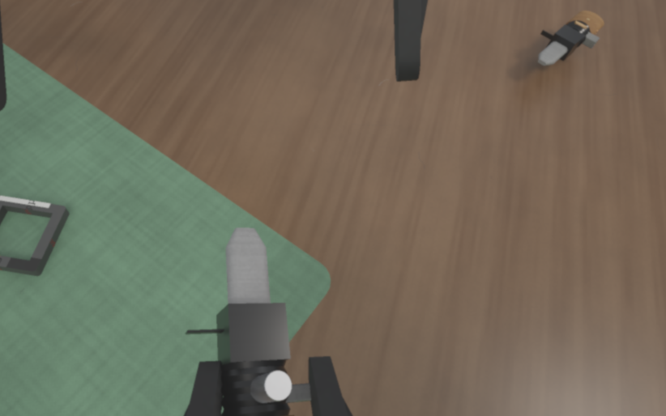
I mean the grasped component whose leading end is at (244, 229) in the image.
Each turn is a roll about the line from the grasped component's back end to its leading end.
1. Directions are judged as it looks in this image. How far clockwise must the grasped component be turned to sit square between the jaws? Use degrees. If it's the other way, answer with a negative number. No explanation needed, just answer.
-17
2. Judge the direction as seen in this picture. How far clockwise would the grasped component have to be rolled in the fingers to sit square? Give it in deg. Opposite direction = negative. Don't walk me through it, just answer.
-17
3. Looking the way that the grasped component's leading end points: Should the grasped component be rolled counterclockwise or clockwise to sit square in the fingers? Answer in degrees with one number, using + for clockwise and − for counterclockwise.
-17
